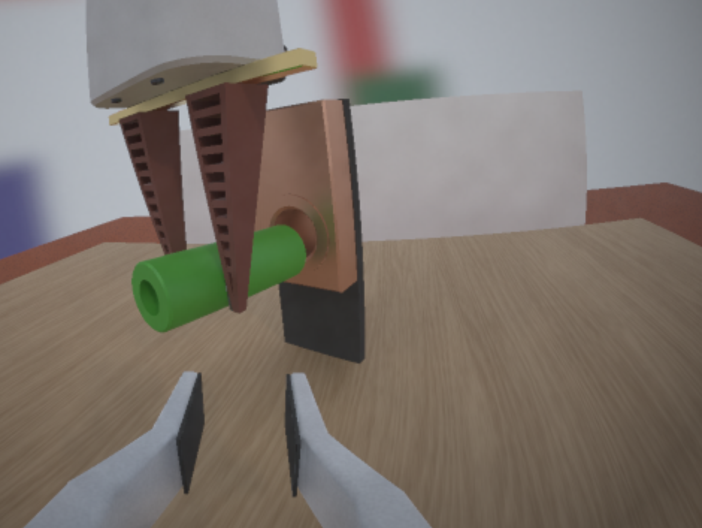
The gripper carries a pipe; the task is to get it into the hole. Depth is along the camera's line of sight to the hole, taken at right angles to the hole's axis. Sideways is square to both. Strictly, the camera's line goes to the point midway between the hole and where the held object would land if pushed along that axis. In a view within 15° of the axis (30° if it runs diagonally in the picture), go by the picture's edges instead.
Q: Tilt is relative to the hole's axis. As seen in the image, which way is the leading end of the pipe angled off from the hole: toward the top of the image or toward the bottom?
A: bottom

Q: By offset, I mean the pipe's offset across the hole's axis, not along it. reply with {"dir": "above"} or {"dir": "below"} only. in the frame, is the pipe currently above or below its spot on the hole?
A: {"dir": "below"}

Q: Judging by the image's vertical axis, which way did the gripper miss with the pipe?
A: Down
